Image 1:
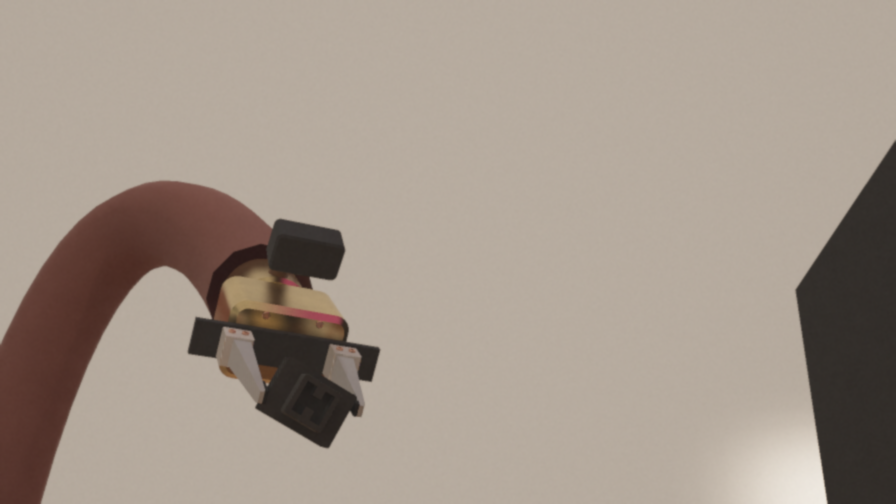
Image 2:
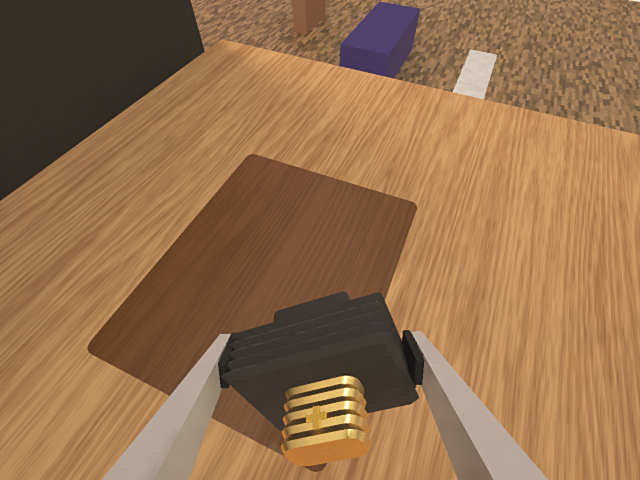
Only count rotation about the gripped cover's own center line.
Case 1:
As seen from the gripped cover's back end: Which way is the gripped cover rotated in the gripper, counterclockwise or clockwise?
counterclockwise

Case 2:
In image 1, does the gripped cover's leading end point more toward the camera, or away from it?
toward
